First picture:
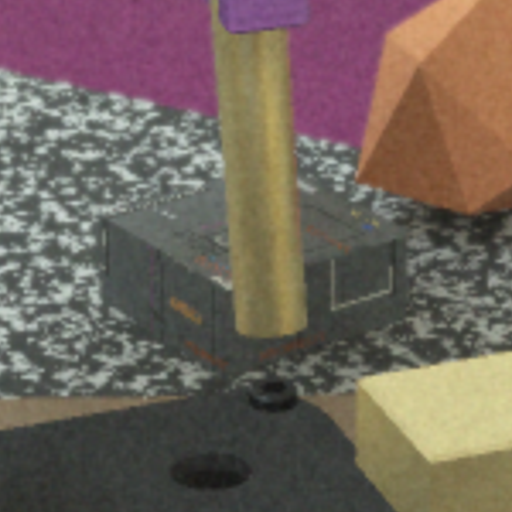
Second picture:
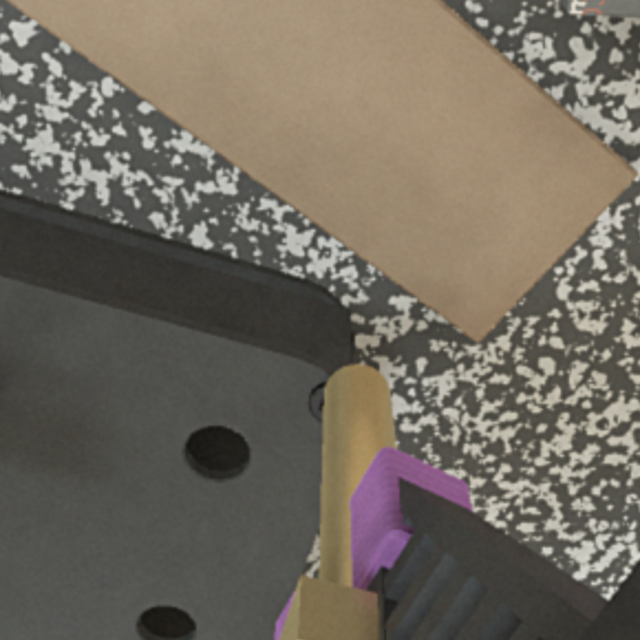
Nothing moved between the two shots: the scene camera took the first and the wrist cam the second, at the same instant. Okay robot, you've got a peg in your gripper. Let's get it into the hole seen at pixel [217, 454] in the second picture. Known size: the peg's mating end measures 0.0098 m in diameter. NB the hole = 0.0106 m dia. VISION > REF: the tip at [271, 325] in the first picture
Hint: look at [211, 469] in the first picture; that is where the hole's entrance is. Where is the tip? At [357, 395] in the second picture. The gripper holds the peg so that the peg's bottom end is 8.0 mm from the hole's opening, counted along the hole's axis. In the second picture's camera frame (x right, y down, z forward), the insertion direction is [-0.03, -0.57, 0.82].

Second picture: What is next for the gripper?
Swing the peg's tail end 8° away from the camera, pivoting on its tip. Move the peg 20 mm left and 19 mm away from the camera. Then push it straight in.
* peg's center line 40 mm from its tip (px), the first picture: [250, 35]
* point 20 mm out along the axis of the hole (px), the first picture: [209, 330]
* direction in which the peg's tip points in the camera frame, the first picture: [0.10, 0.90, 0.43]
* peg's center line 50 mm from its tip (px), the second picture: [365, 590]
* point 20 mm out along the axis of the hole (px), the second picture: [202, 532]
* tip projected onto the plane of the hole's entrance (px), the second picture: [357, 368]
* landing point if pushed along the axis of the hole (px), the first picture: [271, 377]
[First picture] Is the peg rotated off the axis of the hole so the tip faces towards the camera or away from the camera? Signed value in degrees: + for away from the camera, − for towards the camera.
-7
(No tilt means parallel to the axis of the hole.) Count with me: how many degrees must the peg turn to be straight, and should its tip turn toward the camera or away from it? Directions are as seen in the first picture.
7 degrees, away from the camera.
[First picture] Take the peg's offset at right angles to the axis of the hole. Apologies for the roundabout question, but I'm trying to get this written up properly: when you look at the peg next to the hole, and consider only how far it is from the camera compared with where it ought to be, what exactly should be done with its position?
Move it closer to the camera
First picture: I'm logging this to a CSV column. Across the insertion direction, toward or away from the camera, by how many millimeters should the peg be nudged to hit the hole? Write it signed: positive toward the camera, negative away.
26
